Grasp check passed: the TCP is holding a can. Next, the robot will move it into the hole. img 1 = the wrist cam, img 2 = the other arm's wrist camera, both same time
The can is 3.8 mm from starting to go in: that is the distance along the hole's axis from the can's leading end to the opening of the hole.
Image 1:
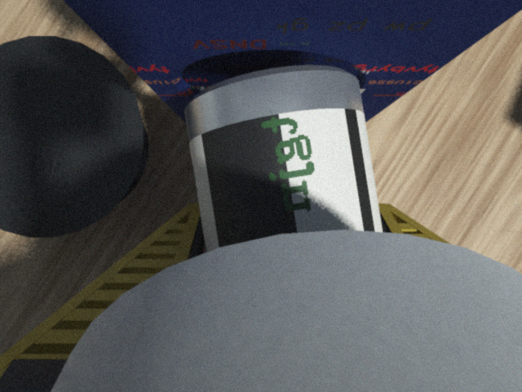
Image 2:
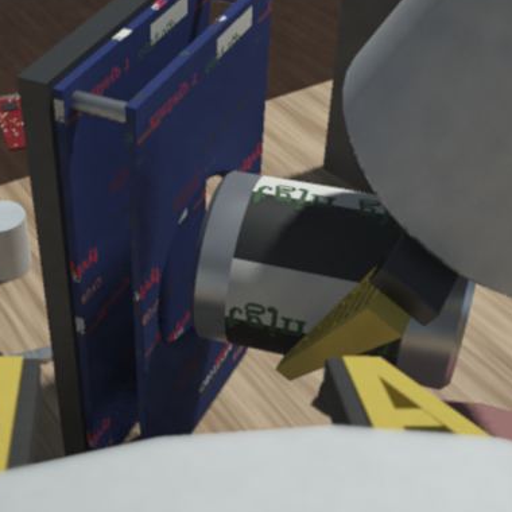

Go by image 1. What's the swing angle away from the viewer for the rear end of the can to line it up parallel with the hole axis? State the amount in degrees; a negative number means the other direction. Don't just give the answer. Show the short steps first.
If it were straight, the can would be seen about 74° from end-on
It's seen about 75° from end-on
Its rear end leans 75 - 74 = 1° away from the viewer, so its leading end points toward the viewer
So: -1

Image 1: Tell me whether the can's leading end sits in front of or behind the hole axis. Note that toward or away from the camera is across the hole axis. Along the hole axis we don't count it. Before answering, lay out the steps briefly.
Image 1: leading end at [270, 95], hole at [269, 87]
Image 2: leading end at [212, 253], hole at [201, 261]
Let g be the gap along the axis, d the offset away from image 1's camera, and s the offset to the right in image 1
s ≈ 0.3 mm
In image 1 it looks 2.4 mm out along the axis: 0.96 g + 0.29 d = 2.4
In image 2 it looks -3.4 mm across the axis (down is positive): 0.73 d - 0.68 s = -3.4
Solving: g = 3.8 mm, d = -4.4 mm
So: in front

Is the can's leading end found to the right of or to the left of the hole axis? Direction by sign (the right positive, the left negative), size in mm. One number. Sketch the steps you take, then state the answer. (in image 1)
Leading end at [270, 95], hole at [269, 87]
Gap along the axis ≈ 3.8 mm
Pushed straight in, it lands at [270, 82]
Its miss has a component of 0.9 px to the right
Scale that way ≈ 3.31 px/mm
Offset = 0.9 / 3.31 = 0.3 mm
So: 0.3

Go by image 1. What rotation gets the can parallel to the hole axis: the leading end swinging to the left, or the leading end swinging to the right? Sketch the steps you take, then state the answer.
Leading end at [270, 95]
30 mm back along its center line: [285, 195]
If it were straight, that would be at [270, 197]
The difference has a component of 15.9 px to the right
At about 3.39 px/mm, that's 15.9 / 3.39 = 4.7 mm
Its rear end leans asin(4.7 / 30) = 9° that way, so its leading end points to the left
So: right

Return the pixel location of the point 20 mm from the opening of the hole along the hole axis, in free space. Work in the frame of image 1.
[269, 152]

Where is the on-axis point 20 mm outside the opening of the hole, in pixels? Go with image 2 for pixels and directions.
[261, 280]

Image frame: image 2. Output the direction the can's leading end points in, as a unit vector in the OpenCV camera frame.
[-0.93, -0.21, 0.29]

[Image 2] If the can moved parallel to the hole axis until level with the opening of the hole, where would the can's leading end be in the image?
[201, 250]

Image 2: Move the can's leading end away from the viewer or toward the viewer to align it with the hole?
away

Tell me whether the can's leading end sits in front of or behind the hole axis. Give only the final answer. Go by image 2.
in front
